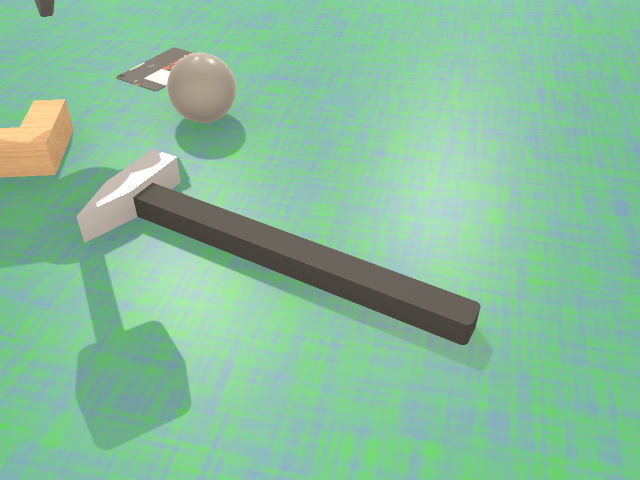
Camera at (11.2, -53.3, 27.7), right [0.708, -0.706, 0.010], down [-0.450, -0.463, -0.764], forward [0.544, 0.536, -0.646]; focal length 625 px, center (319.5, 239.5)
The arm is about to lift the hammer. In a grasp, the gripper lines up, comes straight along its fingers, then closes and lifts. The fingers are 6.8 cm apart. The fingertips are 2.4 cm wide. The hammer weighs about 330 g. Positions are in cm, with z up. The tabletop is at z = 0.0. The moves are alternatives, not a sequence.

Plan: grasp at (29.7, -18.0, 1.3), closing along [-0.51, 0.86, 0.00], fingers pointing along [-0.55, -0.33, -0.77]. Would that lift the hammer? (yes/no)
yes

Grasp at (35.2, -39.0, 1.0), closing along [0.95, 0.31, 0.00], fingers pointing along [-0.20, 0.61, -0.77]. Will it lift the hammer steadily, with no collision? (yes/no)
no

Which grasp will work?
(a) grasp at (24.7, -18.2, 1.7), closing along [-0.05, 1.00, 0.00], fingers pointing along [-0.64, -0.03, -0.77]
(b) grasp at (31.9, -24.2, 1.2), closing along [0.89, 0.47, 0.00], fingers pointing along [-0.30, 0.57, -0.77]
(a)

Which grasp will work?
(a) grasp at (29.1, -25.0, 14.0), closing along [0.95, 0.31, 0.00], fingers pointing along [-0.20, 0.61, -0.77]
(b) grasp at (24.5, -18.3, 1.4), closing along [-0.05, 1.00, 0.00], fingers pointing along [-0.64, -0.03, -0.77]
(b)
